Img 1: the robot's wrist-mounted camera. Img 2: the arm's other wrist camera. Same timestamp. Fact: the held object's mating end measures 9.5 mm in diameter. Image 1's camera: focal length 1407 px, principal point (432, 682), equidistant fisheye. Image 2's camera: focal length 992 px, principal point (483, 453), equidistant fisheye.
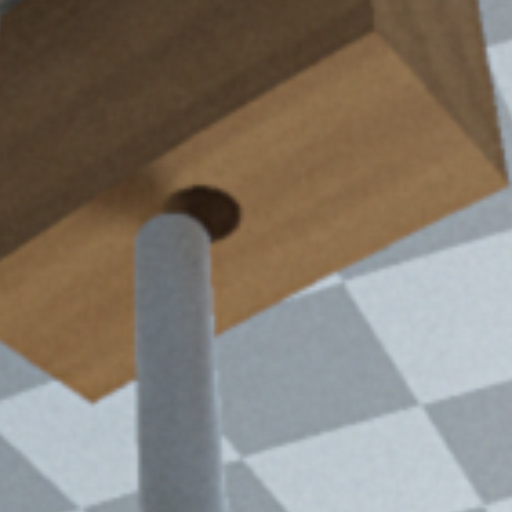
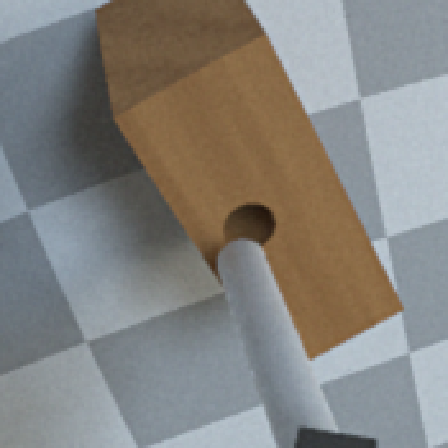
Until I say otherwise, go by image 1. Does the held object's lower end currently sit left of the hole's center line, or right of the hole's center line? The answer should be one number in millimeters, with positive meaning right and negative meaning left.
-3.7

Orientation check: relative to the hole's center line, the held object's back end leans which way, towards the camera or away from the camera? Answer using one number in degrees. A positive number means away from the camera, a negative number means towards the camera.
-2

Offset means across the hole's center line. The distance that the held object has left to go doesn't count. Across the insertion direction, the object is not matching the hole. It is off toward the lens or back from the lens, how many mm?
Toward the lens, 2.4 mm.

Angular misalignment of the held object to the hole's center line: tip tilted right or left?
left

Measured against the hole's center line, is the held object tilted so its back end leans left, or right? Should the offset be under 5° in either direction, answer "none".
none
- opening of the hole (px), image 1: (200, 215)
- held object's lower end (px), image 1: (171, 238)
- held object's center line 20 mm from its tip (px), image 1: (175, 352)
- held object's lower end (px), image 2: (240, 259)
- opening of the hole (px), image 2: (249, 226)
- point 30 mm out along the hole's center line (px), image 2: (283, 310)
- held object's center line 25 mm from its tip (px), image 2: (264, 324)
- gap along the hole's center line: 7.0 mm
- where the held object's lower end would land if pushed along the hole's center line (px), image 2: (233, 241)
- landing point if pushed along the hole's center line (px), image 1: (173, 201)

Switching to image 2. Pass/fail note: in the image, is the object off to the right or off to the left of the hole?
Off to the left

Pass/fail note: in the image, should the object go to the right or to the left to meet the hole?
To the right
